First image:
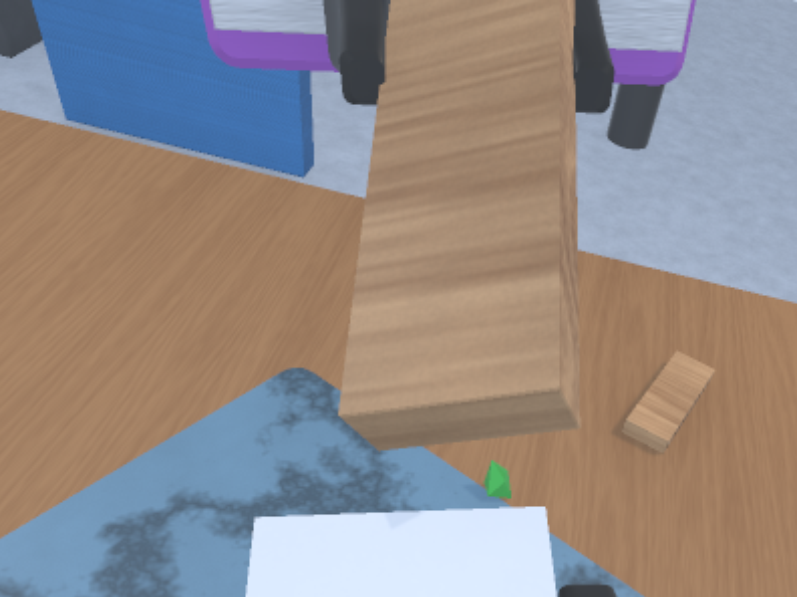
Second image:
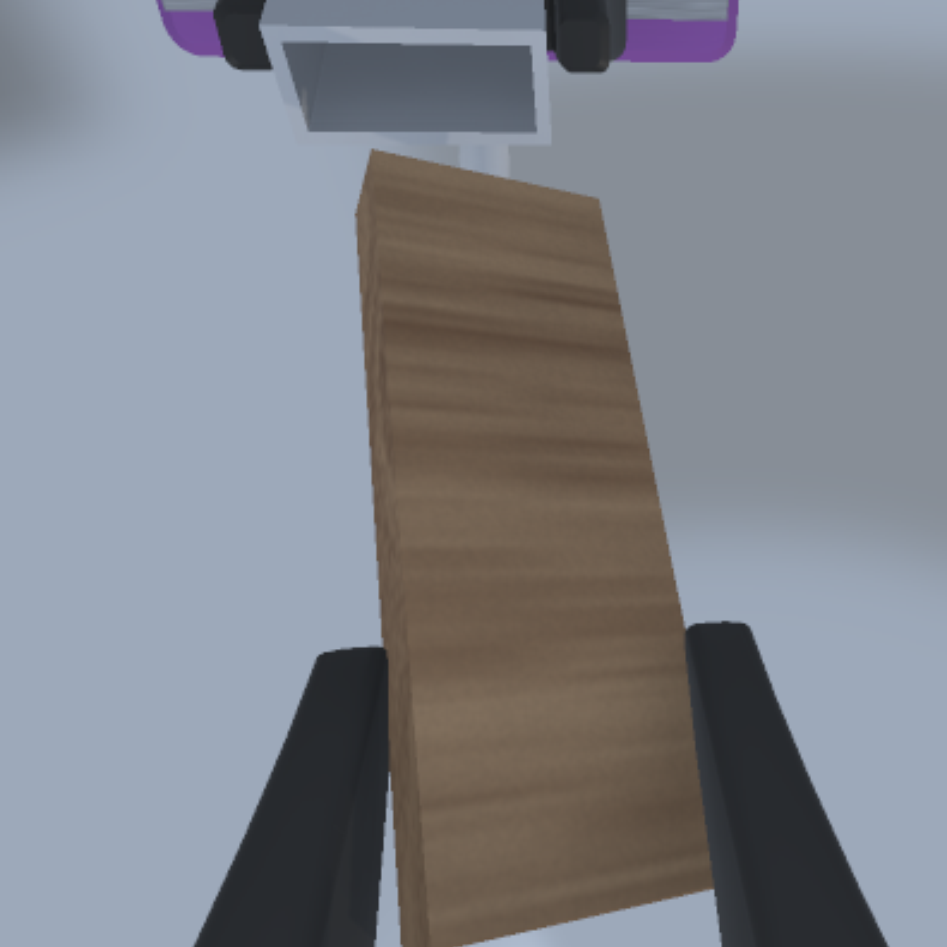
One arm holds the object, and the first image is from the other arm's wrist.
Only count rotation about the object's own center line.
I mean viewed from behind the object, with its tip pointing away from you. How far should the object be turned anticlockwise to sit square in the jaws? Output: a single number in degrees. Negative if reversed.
22
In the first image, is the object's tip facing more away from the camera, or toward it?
toward
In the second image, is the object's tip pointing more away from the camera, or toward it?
away
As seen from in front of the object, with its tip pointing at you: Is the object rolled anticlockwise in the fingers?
yes
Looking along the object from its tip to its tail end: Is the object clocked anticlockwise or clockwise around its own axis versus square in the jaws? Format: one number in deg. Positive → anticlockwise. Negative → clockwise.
22
